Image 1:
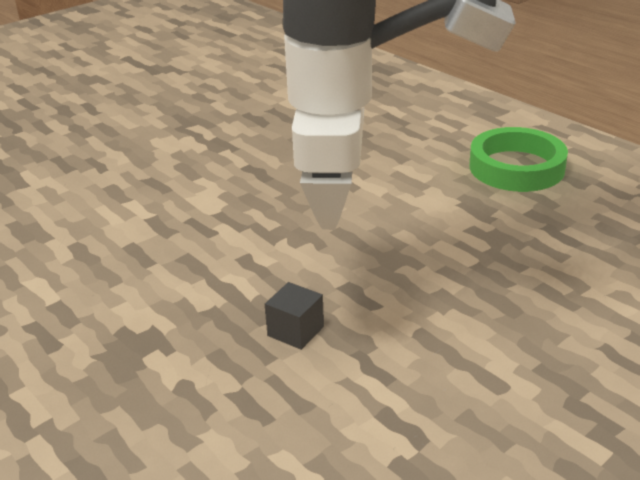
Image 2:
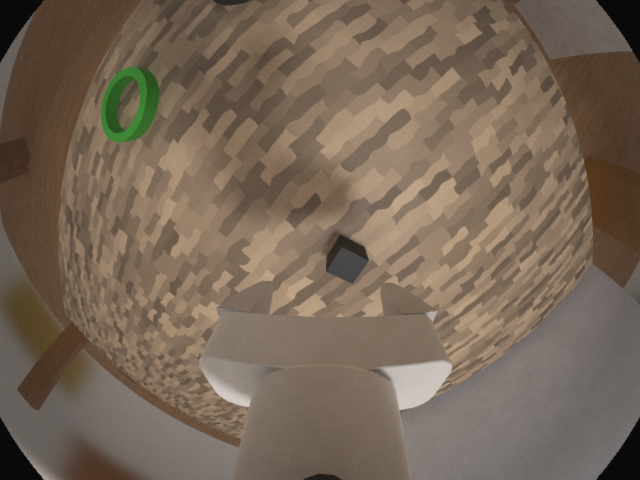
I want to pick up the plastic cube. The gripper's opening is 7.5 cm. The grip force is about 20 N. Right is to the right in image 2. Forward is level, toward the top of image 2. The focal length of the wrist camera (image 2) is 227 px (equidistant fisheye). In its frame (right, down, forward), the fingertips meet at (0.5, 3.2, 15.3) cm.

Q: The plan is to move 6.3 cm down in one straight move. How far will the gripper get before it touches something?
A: All the way

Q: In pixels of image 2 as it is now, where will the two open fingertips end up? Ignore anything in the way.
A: (287, 246) and (367, 246)
